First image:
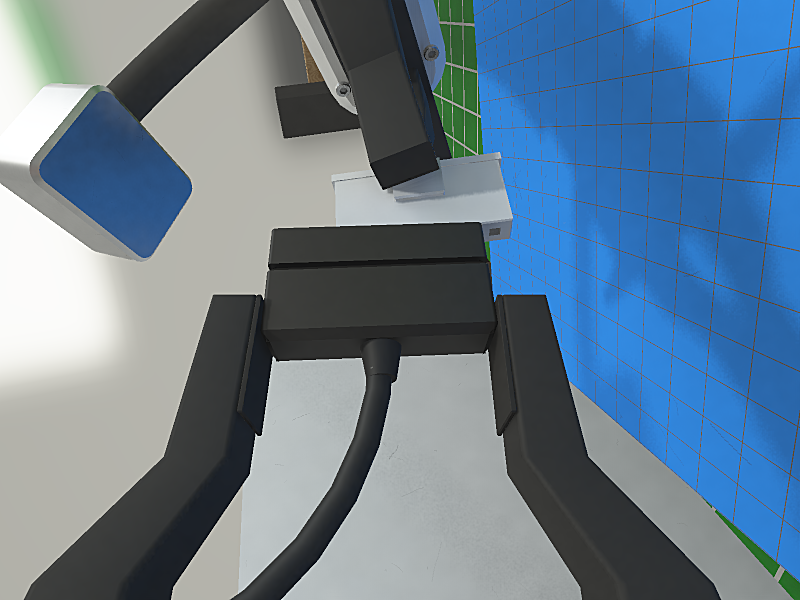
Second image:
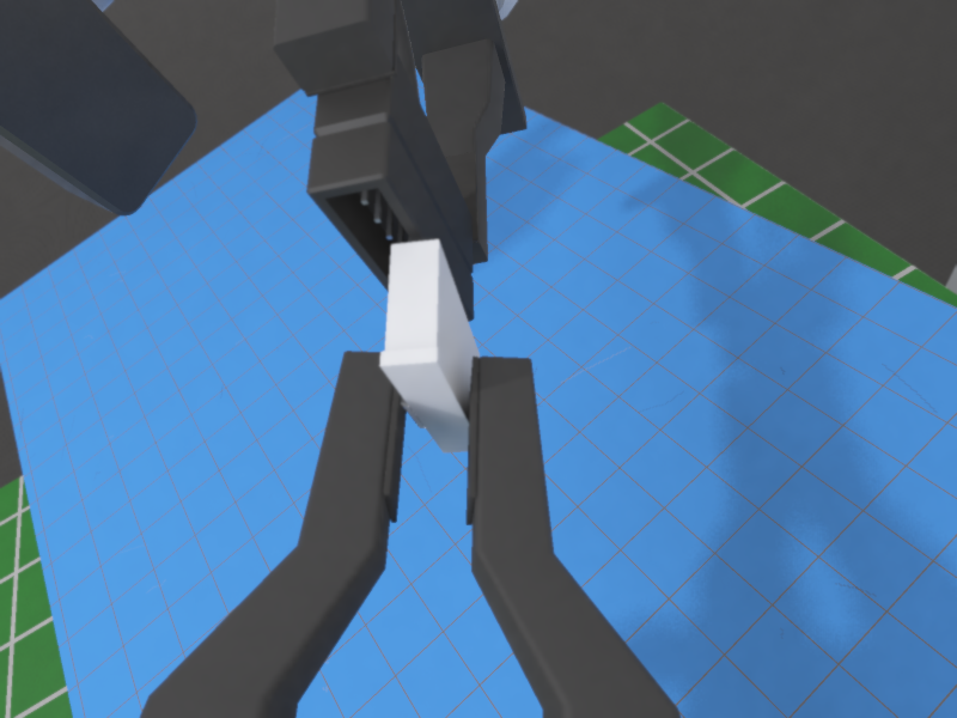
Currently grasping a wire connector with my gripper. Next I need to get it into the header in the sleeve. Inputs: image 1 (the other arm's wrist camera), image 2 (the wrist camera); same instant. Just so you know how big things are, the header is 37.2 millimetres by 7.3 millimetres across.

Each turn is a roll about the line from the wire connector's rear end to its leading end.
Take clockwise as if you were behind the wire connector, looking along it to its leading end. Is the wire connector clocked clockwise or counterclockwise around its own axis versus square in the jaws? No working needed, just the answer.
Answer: Counterclockwise

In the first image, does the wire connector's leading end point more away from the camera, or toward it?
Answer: Toward
